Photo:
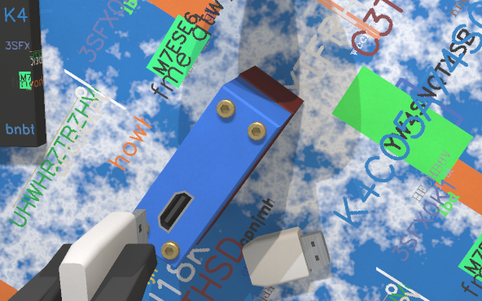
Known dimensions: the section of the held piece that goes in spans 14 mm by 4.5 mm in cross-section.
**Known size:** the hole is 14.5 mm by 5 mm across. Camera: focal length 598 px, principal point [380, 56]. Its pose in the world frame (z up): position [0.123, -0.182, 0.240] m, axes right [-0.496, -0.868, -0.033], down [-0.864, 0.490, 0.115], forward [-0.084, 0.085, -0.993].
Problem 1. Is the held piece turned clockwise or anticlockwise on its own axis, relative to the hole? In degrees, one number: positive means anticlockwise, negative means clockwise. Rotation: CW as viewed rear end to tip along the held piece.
36
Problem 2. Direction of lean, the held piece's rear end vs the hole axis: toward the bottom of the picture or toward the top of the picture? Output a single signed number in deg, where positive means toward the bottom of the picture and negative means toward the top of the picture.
3
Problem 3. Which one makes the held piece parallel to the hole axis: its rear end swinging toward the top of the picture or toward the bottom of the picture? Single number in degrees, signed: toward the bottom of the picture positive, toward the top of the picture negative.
-3
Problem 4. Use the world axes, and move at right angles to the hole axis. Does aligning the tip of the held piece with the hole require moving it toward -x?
yes
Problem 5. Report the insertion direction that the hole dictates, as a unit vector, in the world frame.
[0.00, 0.00, -1.00]
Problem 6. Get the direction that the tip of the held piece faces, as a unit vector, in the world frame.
[0.03, -0.05, -1.00]
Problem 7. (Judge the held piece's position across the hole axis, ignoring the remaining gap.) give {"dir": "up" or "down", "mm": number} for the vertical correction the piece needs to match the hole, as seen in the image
{"dir": "down", "mm": 5}
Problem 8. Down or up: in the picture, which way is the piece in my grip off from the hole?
up
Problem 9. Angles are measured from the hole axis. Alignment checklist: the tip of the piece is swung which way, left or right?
right
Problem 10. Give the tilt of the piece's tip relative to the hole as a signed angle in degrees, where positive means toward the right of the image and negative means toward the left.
+2°
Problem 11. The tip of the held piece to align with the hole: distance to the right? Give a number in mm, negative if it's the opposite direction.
-2
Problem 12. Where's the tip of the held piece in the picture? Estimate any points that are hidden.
[140, 231]
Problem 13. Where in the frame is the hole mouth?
[173, 210]
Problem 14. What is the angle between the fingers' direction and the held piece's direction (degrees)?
11°
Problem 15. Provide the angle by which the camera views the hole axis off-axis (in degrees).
29°
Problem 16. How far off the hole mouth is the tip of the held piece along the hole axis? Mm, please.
30 mm
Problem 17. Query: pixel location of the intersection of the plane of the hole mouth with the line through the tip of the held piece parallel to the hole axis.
[178, 195]
